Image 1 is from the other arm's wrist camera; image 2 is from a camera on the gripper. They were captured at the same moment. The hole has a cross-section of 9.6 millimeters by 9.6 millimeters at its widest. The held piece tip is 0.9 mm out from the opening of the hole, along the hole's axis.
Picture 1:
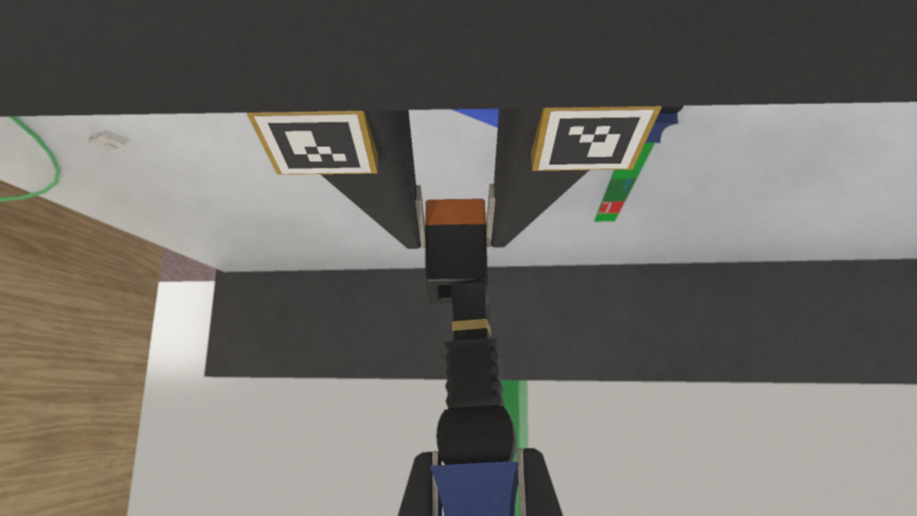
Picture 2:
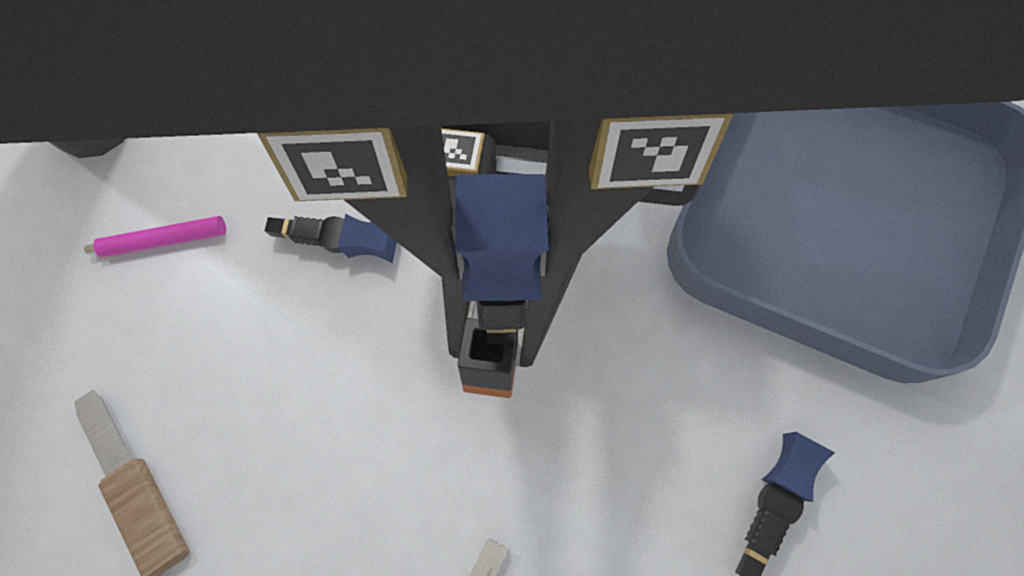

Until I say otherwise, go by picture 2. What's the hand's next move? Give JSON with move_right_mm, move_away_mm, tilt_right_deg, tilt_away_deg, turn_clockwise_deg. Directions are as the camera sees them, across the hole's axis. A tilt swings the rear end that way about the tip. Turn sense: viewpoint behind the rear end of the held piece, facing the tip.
{"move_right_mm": -4.3, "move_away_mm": -3.8, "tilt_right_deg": -1, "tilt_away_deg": 2, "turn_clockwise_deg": 9}

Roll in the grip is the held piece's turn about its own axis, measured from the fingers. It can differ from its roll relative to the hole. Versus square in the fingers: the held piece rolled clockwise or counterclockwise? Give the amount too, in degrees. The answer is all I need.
Clockwise, 1 deg
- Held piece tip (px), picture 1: (470, 288)
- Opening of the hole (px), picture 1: (456, 292)
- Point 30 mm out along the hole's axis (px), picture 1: (458, 407)
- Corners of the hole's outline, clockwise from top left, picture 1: (437, 285), (475, 285), (474, 299), (439, 299)
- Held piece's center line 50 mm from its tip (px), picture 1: (479, 498)
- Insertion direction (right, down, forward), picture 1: [-0.01, -0.90, 0.43]
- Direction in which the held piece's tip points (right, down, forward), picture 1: [-0.03, -0.91, 0.40]
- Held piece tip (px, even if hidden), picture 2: (501, 330)
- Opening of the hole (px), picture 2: (488, 345)
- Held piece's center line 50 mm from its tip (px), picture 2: (501, 252)
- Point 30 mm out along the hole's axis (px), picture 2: (483, 301)
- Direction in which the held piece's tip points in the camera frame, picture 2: [-0.01, 0.42, 0.91]
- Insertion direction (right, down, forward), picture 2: [0.01, 0.45, 0.89]
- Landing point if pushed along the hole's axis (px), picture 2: (501, 332)
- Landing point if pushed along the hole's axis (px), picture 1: (469, 285)

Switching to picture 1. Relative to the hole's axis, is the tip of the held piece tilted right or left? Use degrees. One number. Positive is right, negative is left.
-1

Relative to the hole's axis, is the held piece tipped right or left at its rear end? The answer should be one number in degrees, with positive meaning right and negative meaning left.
1
